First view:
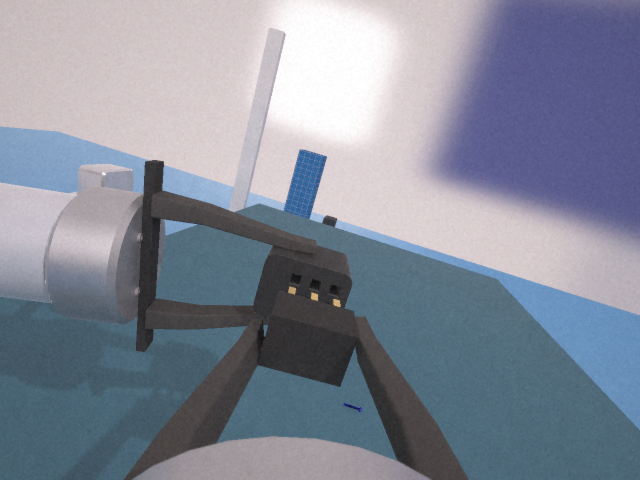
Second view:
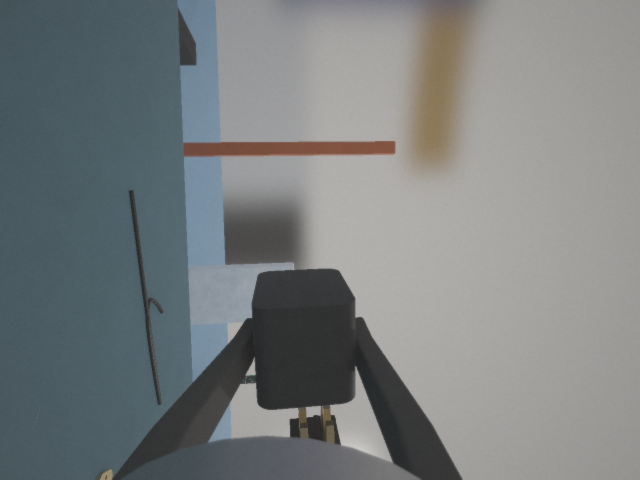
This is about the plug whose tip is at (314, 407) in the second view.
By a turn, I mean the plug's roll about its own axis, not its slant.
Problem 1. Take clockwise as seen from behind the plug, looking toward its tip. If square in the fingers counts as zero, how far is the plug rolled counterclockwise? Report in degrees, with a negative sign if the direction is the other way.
-18

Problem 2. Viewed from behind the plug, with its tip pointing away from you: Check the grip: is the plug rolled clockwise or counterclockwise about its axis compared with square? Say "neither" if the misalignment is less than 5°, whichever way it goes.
Clockwise

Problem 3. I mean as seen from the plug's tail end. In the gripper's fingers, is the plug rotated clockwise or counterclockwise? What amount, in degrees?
Clockwise, 18°

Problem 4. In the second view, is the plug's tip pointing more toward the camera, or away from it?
Toward
